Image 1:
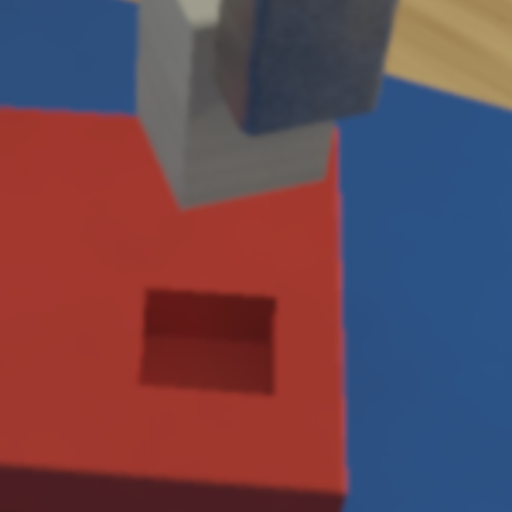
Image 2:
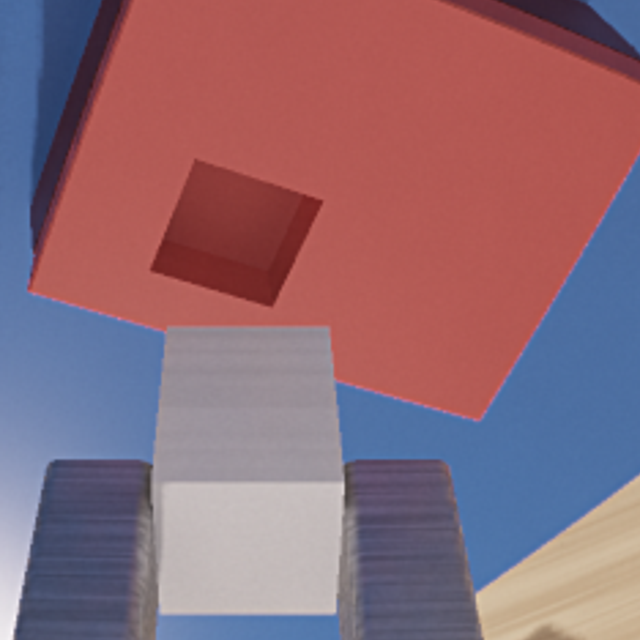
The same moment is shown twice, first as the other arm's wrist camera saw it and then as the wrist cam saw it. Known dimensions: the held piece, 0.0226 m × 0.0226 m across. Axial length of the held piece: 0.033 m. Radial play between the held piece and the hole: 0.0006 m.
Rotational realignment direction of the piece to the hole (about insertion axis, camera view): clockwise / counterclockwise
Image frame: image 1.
clockwise
